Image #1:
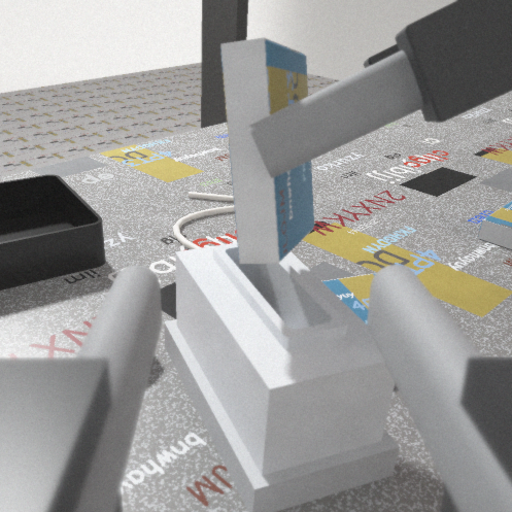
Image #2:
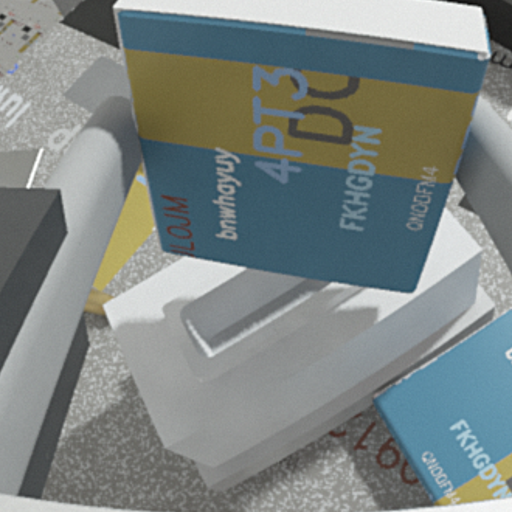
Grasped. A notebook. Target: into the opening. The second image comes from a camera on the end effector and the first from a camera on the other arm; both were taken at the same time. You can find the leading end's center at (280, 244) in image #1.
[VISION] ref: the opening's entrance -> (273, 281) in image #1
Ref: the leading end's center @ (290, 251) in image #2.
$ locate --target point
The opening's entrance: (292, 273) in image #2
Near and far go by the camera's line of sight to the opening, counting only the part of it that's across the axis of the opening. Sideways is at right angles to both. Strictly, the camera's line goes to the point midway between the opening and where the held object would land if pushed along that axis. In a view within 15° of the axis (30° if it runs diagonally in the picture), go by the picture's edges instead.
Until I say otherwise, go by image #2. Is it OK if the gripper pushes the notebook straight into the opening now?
No. Swing the notebook's tail end 17° to the left and 3° toward the viewer, pivoting on its leading end. Twist it 39° anticlockwise, as seen from its tail end. Move the notebook 0.2 cm to the left and 0.3 cm away from the viewer. Then slide it straight in.

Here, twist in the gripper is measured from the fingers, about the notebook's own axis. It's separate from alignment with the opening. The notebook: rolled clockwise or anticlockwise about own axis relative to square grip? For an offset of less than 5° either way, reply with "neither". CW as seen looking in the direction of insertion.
Clockwise
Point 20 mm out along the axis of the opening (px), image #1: (276, 243)
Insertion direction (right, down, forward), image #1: [-0.02, 0.84, 0.54]
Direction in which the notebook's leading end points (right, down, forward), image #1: [0.09, 0.95, 0.29]
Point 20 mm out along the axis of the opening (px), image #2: (277, 244)
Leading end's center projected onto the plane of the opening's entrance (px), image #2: (302, 277)
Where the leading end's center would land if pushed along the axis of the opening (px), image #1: (277, 278)

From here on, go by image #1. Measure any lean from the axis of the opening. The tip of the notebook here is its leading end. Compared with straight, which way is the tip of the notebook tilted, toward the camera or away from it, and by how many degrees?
Toward the camera, 15°

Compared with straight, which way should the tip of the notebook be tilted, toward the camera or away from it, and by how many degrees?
Away from the camera, 15°
